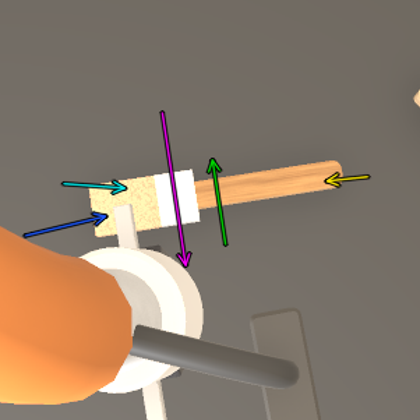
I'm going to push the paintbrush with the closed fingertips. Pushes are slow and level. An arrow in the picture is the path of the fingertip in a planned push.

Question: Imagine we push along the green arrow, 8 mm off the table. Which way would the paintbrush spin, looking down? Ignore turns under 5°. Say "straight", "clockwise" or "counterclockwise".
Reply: counterclockwise

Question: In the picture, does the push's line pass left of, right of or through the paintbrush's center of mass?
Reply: Right of it

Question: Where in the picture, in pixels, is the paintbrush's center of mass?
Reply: (200, 195)

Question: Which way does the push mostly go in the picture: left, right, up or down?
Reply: up

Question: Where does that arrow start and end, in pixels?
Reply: From (225, 244) to (212, 160)
